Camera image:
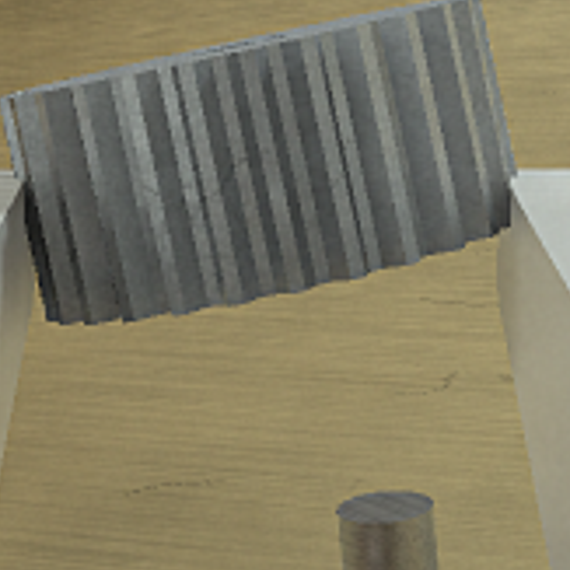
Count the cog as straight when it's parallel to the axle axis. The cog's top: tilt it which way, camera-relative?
Toward the camera.
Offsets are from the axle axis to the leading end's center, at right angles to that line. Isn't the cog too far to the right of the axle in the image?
No
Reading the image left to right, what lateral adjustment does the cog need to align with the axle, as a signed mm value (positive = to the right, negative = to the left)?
+4.1 mm
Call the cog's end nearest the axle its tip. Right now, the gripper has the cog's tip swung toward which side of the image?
Right
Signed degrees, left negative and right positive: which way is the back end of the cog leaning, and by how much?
-7°
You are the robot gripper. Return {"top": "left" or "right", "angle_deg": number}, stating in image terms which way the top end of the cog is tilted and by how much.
{"top": "left", "angle_deg": 7}
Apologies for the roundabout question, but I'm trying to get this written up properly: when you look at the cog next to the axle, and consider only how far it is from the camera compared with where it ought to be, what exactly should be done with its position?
Move it closer to the camera
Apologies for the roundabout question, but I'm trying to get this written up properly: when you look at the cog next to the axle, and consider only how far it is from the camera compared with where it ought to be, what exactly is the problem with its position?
It's too far from the camera
